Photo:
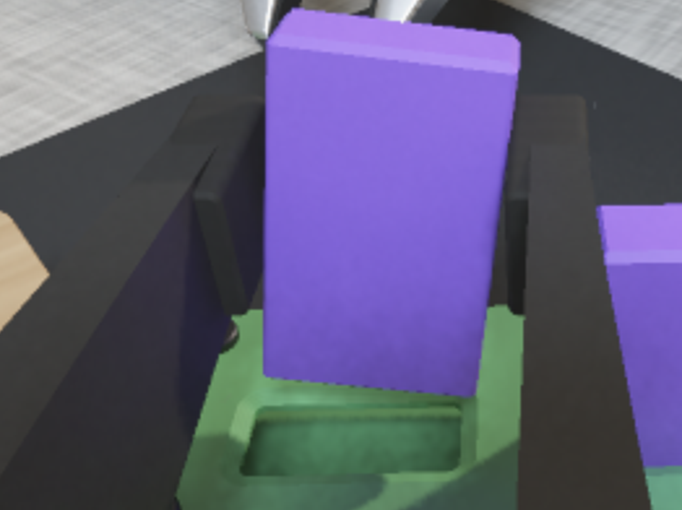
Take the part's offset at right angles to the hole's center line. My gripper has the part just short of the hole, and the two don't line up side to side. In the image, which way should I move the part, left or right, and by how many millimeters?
Left, 3 mm
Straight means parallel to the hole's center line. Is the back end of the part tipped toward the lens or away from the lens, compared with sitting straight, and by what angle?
Away from the lens, 5°
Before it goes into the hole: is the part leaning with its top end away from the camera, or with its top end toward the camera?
away
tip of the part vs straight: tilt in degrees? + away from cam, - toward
-5°
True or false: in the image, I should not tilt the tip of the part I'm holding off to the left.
True
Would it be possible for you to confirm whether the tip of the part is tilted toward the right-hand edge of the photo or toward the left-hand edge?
It is tilted toward the left-hand edge.
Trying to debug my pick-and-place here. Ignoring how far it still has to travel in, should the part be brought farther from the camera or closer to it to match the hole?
Closer
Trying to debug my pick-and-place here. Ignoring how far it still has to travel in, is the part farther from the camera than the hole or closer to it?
Farther
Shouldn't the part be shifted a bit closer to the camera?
Yes
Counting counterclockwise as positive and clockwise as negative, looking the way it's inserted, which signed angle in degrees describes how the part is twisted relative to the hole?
-3°
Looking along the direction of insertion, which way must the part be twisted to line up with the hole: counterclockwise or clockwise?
counterclockwise
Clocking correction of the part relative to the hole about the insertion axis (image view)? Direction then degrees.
CCW 3 deg
